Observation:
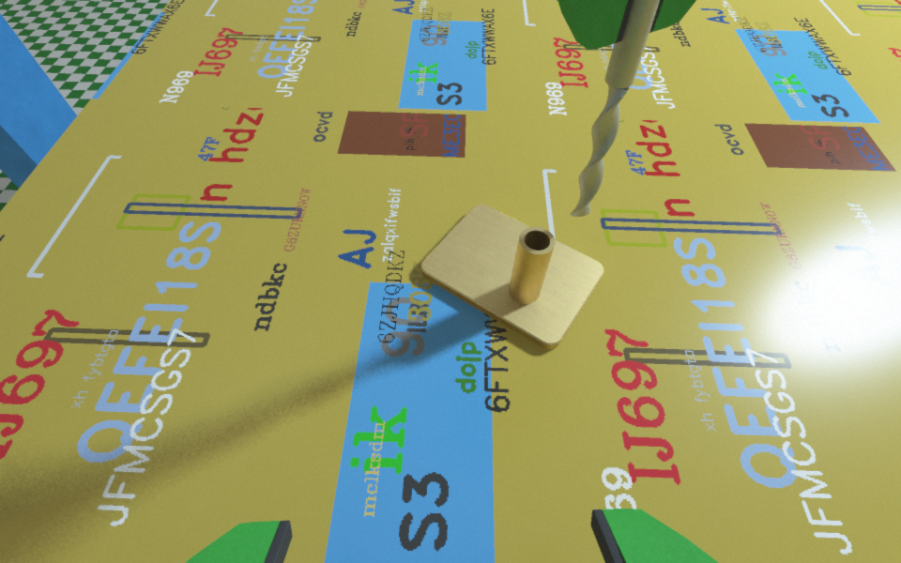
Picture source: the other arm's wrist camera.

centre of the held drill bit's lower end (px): (580, 213)
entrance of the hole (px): (537, 240)
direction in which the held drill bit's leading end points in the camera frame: [0.01, 0.59, 0.80]
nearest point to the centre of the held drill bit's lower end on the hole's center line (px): (539, 230)
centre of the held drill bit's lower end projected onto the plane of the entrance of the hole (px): (576, 223)
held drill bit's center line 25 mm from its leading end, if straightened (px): (601, 153)
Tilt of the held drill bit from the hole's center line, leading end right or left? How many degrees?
2° right
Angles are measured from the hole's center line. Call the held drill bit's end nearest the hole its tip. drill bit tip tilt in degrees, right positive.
2
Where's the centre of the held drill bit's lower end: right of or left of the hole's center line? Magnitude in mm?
11.0 mm right
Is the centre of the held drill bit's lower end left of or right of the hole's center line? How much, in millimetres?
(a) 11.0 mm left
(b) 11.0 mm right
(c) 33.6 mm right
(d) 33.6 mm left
b
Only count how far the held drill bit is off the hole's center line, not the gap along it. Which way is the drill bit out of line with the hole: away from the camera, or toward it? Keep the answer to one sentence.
It is out of line away from the camera.
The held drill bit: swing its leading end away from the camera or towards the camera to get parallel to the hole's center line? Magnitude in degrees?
1° away
